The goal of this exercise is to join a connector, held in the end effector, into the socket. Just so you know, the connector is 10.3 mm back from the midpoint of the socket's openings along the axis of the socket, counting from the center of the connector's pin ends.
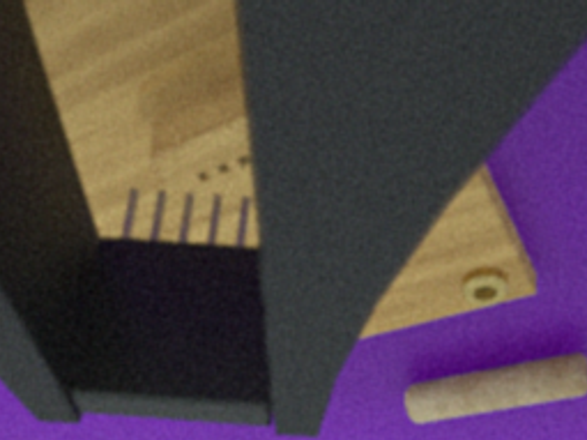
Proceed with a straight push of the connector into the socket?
Not yet. Turn the connector 29.7° counterclockwise, as seen from its tail end. Shift the connector 4.2 mm right and 5.0 mm to the far side. Then guide it straight in.

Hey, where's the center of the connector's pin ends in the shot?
(204, 196)

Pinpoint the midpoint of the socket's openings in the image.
(254, 157)

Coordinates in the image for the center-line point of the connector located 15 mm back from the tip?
(182, 337)

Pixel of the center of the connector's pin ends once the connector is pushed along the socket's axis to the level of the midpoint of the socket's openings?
(217, 109)

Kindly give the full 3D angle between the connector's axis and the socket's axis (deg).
0.6
